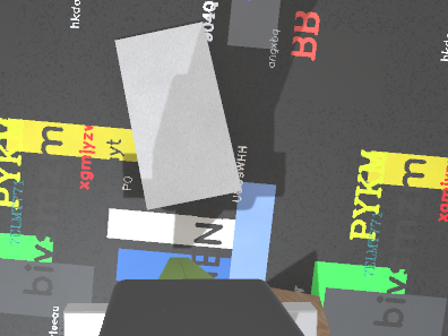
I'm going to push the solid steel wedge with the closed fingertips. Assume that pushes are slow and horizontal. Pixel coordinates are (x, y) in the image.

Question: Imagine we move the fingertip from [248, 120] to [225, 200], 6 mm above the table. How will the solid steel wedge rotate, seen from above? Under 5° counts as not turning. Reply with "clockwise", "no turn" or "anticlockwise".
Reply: clockwise
